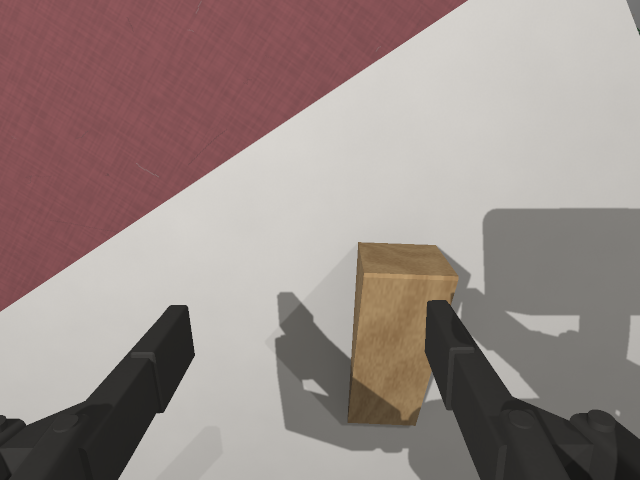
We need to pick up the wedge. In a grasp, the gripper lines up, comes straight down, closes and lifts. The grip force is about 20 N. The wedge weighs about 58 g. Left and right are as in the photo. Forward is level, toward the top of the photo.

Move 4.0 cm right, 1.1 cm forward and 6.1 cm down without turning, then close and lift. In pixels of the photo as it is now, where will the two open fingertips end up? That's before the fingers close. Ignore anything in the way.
(318, 242) and (488, 238)

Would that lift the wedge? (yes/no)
no

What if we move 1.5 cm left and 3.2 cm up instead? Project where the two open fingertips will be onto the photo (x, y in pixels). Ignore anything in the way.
(98, 391) and (392, 387)

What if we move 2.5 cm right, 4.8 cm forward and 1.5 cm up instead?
(251, 199) and (551, 191)

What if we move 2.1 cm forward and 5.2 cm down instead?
(225, 226) and (403, 222)

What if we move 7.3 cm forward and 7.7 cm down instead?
(230, 101) and (401, 95)

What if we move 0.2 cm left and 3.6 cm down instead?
(213, 286) and (401, 282)

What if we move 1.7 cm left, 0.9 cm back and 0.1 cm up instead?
(143, 356) and (371, 352)
